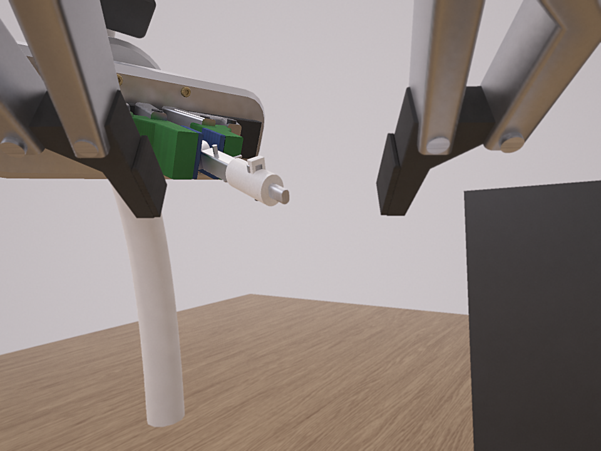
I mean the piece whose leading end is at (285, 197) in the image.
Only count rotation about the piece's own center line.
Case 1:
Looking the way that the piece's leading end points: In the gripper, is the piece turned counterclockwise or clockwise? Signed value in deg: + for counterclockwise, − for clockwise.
-19.5

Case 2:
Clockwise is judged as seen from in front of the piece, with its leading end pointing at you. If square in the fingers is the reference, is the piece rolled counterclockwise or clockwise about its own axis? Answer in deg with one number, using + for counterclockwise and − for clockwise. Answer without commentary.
19.5

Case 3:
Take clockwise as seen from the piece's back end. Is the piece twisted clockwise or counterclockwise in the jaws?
clockwise
